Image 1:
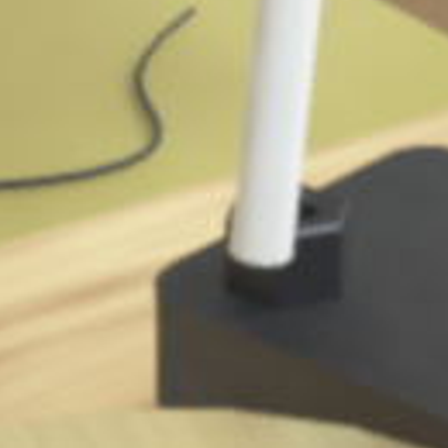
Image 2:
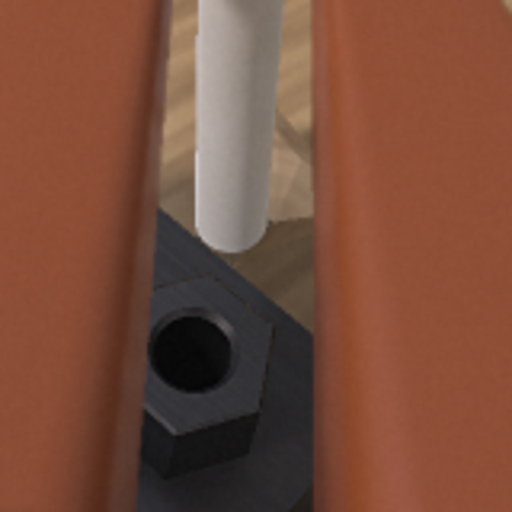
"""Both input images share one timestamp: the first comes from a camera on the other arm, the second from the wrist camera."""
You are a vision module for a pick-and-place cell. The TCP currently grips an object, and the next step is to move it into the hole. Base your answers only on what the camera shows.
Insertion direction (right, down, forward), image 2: [-0.14, 0.69, 0.71]
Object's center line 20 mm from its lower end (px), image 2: x=235, y=122
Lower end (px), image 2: x=231, y=219
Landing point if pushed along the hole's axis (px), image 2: x=230, y=222
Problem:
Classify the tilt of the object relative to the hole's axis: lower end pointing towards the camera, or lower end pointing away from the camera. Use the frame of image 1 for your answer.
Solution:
Towards
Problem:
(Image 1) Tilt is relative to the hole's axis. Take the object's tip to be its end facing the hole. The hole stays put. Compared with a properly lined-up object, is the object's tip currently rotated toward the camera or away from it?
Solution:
The tip is rotated 3° toward the camera.
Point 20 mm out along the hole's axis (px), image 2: x=218, y=248
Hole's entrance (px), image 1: x=287, y=206
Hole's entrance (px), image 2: x=193, y=349
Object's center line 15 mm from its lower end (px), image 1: x=272, y=138
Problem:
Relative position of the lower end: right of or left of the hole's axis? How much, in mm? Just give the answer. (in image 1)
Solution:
3.6 mm left
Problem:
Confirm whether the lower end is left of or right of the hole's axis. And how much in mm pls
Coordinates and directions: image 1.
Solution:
3.6 mm left
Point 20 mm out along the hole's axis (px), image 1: x=288, y=66
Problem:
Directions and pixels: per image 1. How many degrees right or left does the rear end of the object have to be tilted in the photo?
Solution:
6° left.
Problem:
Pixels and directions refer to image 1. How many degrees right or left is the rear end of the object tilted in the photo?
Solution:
6° right.
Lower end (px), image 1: x=260, y=251
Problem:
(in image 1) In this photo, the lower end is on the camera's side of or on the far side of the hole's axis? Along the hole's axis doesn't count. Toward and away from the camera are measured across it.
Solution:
Camera's side
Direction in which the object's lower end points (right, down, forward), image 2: [-0.04, 0.66, 0.75]
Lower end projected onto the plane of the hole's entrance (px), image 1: x=260, y=256
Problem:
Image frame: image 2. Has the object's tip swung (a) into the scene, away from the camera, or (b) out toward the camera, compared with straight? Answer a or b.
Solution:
a
